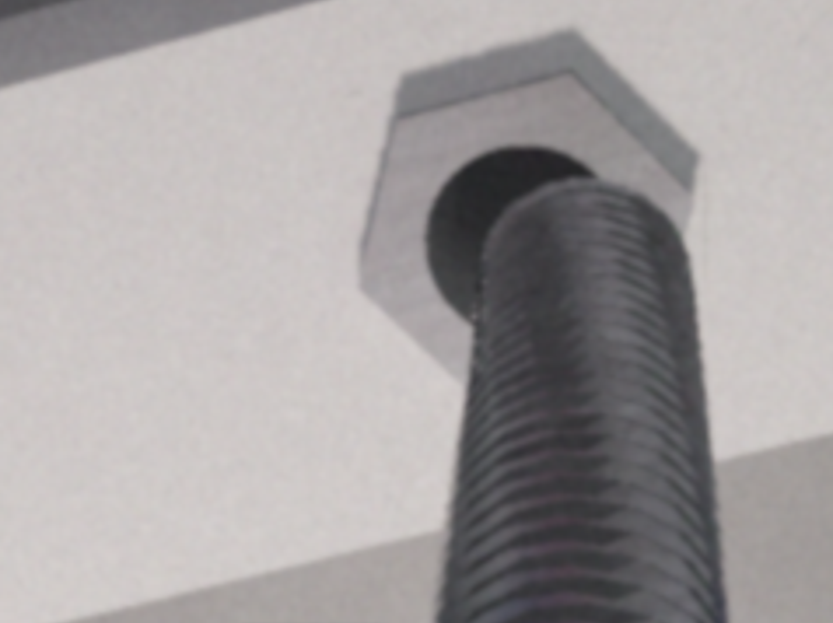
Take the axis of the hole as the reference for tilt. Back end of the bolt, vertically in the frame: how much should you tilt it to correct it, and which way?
6°, up
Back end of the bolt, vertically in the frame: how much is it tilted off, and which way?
6°, down
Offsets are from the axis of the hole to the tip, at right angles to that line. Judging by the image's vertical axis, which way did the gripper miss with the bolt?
Up
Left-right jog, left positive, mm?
5.0 mm
